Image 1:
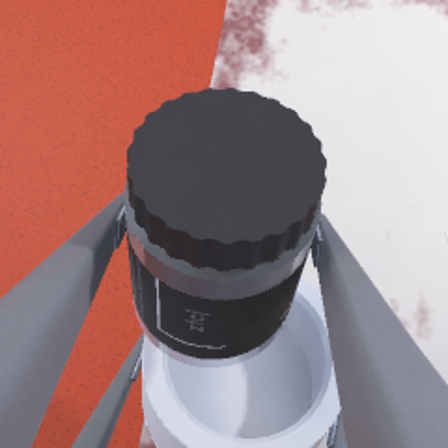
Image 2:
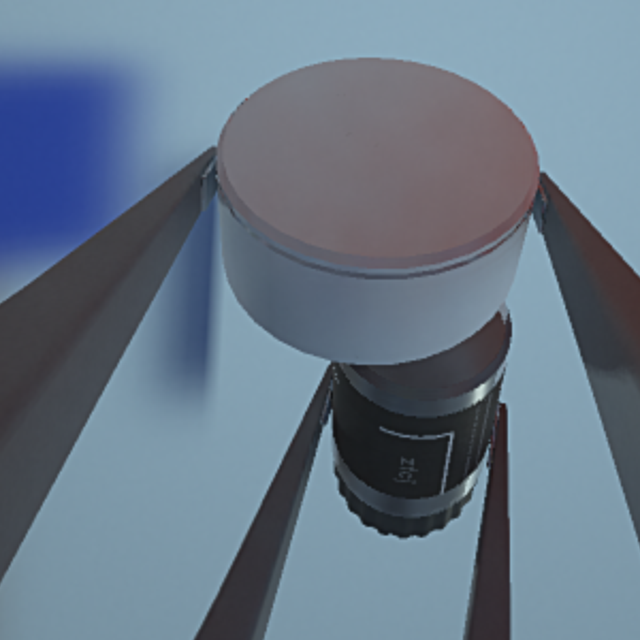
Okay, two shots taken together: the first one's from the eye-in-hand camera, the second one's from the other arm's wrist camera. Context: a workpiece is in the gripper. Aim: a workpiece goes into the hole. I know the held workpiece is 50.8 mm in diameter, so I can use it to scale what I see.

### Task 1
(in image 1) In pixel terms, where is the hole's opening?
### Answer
[248, 348]
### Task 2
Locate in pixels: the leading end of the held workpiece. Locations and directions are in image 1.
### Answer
[213, 290]
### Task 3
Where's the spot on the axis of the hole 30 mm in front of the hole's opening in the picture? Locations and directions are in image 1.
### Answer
[260, 307]
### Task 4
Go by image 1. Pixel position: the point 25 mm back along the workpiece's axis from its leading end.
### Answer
[218, 250]
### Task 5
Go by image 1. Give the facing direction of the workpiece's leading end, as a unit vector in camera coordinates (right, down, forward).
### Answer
[-0.14, 0.70, 0.70]
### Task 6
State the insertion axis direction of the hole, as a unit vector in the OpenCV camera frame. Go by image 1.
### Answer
[-0.17, 0.73, 0.67]
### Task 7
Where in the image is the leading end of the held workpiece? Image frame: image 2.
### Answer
[425, 312]
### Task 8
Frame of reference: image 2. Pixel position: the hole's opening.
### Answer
[374, 231]
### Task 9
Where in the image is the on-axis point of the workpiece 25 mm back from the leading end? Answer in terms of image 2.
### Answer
[417, 370]
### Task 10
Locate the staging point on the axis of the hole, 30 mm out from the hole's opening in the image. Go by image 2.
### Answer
[367, 308]
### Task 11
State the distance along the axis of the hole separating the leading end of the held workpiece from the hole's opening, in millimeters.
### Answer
30.9
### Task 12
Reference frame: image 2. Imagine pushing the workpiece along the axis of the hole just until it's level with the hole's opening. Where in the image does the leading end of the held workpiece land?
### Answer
[437, 235]
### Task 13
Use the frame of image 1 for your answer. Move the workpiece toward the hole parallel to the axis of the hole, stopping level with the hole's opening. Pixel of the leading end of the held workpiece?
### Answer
[206, 334]
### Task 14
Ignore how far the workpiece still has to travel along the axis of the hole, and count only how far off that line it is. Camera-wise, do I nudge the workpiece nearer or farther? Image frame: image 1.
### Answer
nearer
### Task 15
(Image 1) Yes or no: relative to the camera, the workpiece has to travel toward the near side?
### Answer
Yes
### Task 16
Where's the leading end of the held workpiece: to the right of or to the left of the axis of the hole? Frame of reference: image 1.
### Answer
left
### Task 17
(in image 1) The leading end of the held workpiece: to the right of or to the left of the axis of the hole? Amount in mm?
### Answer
16.3 mm left
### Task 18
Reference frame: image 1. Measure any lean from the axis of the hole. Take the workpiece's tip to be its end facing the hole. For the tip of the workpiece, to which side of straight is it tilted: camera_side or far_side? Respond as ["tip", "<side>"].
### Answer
["tip", "far_side"]
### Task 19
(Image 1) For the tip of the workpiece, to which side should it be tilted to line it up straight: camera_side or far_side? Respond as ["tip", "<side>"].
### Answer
["tip", "camera_side"]
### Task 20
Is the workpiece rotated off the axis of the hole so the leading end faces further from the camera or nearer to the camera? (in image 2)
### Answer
further
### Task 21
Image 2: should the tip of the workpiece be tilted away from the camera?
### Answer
no
